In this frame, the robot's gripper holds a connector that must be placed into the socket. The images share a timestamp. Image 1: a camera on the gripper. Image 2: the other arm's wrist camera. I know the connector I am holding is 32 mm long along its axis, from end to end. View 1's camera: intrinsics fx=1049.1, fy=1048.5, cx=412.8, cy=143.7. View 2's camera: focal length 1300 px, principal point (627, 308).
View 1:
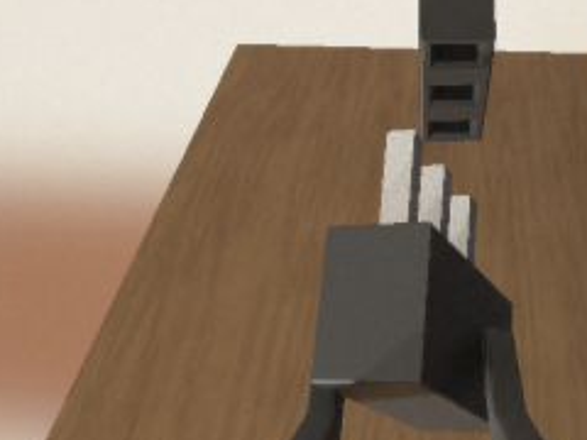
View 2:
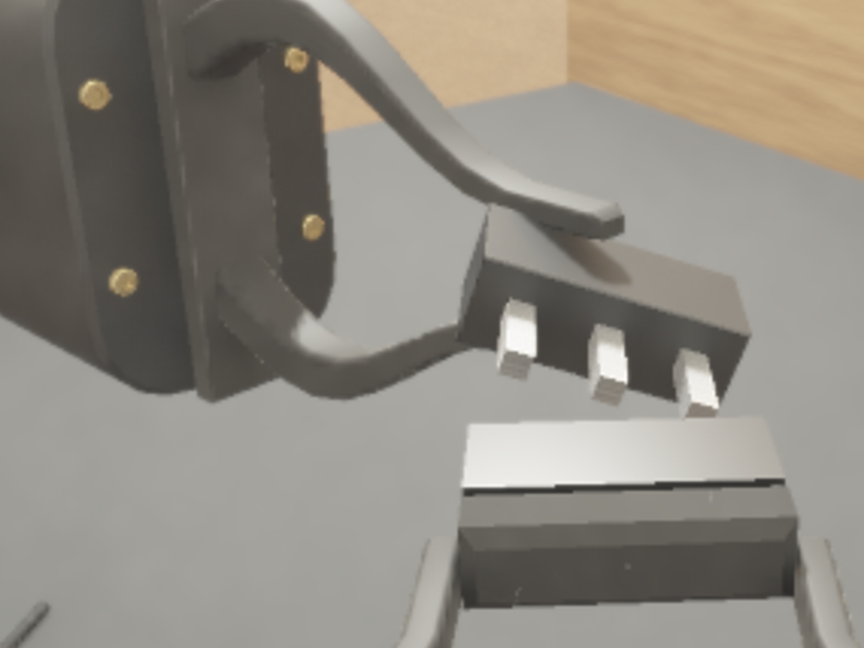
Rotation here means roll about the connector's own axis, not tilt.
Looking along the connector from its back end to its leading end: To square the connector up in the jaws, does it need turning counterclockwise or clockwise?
Clockwise
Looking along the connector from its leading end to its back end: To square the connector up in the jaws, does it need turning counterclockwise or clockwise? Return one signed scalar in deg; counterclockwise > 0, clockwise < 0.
19
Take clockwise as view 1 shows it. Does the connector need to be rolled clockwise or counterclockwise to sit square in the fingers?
Clockwise
